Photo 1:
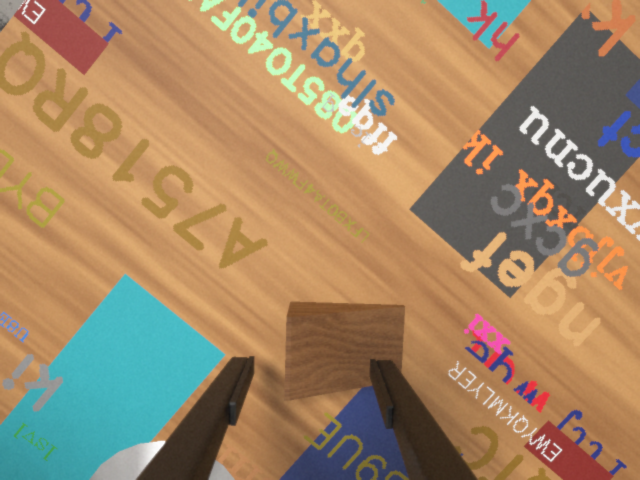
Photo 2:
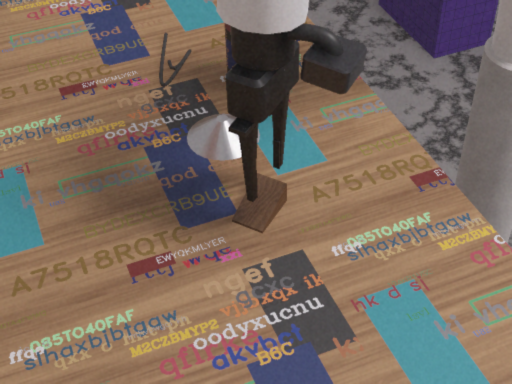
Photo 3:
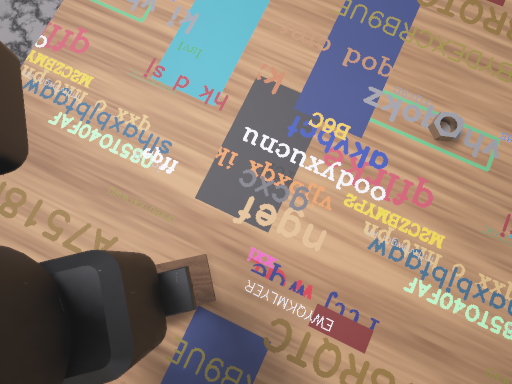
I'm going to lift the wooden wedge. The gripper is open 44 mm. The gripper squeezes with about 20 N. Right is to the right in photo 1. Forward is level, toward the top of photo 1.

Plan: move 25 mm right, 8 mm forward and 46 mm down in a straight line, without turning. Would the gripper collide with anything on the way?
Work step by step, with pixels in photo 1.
Path of the gripper's tip: (312, 365) to (362, 311)
Height above the table: 26 mm to -20 mm
After 23 mm, a finger hits the wooden wedge at (389, 332).
Answer: Yes
